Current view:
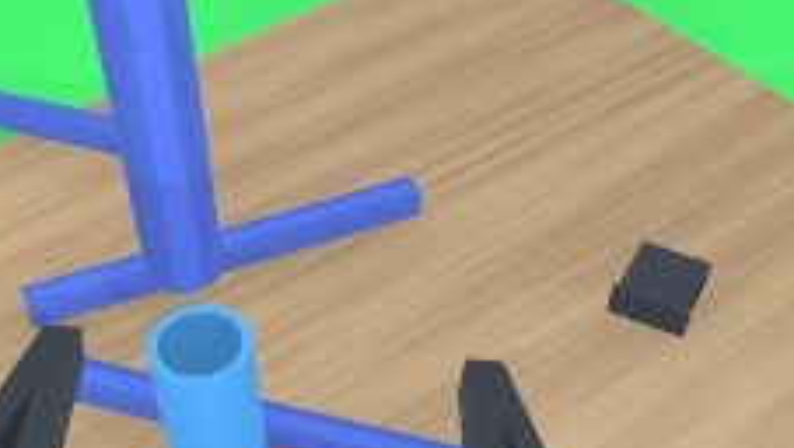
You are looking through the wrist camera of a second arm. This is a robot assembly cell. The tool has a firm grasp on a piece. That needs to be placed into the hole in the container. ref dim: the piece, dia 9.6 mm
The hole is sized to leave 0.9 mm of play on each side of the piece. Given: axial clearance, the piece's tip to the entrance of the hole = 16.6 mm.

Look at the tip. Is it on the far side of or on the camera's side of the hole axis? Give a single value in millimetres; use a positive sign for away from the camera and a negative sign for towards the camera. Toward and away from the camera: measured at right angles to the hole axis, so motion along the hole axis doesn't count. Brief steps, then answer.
Tip at [184, 265], hole at [199, 343]
Gap along the axis ≈ 16.6 mm
Pushed straight in, it lands at [200, 354]
Its miss has a component of 10.7 px towards the camera
Scale that way ≈ 5.6 px/mm
Offset = 10.7 / 5.6 = 1.9 mm
Answer: -1.9
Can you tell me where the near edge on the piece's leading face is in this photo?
[189, 293]
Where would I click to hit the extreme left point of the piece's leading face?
[145, 272]
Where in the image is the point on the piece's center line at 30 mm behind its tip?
[147, 57]
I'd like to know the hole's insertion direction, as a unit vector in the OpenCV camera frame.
[0.05, 0.66, 0.75]
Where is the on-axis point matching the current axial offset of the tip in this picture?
[183, 254]
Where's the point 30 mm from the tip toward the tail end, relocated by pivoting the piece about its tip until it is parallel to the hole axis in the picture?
[147, 56]
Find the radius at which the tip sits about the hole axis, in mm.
1.9 mm
